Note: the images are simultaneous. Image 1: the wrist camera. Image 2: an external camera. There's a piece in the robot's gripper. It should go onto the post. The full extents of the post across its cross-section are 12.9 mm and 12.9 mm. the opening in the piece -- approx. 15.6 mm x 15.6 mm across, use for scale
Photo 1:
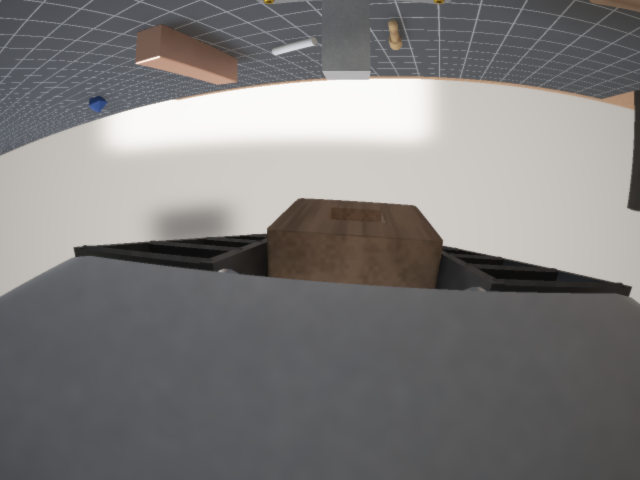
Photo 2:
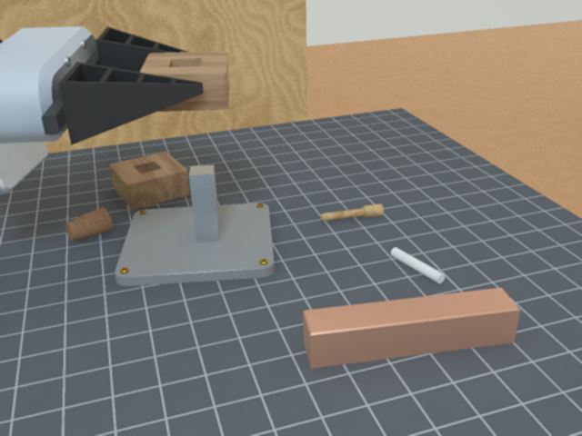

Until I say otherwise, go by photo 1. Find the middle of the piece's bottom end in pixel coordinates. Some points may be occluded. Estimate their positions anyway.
(356, 214)

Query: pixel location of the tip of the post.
(347, 75)

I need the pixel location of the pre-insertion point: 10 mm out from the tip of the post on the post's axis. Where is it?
(347, 109)

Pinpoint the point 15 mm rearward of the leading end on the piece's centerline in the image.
(353, 262)

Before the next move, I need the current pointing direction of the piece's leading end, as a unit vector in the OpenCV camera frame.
[0.03, -0.95, -0.30]

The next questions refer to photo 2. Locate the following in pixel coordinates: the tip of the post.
(201, 170)

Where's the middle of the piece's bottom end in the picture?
(189, 97)

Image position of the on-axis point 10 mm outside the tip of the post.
(199, 153)

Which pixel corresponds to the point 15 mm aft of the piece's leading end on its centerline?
(186, 69)

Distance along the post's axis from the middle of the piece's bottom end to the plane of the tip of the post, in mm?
40 mm

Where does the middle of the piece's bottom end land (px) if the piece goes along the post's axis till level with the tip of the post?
(196, 168)

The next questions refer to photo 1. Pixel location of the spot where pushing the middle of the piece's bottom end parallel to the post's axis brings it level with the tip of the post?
(358, 73)

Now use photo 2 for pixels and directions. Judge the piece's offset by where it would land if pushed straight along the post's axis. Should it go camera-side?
Yes.

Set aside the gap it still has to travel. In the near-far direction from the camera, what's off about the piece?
It's too far from the camera.

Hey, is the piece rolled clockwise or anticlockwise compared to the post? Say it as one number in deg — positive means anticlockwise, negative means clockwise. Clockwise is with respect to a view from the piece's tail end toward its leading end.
0

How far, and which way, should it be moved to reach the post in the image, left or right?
3 mm right

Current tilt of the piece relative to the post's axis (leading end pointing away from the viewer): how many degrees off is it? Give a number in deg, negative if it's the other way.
+2

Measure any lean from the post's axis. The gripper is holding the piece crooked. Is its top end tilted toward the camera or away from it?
toward

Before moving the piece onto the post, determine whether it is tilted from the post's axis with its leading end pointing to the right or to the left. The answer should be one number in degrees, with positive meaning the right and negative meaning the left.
-1

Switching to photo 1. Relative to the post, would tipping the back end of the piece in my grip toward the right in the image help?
Yes

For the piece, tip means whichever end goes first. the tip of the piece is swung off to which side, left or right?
right
